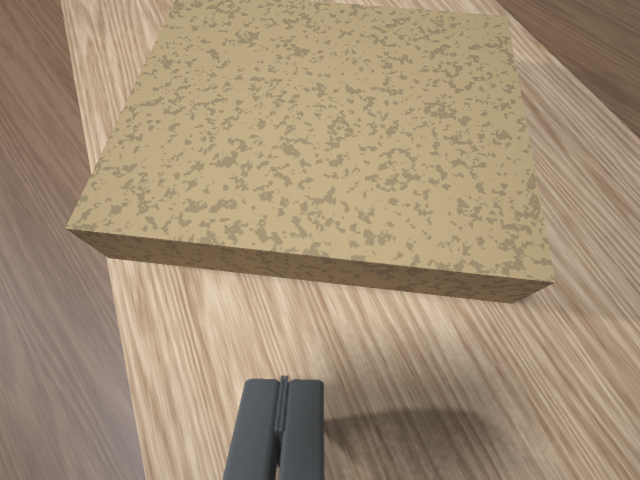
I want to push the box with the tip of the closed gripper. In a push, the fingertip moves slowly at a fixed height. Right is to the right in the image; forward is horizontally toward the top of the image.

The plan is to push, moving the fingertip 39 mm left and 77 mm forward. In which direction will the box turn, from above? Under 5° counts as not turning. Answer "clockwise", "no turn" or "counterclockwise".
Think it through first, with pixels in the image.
The push goes from (285, 394) to (199, 188).
In the image, it goes mostly up.
The center of mass is at (324, 126).
The push's line passes left of the center of mass.
Pushing up, left of the center of mass, turns it clockwise.
Answer: clockwise

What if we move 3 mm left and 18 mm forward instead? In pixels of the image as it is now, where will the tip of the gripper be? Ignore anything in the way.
(279, 337)
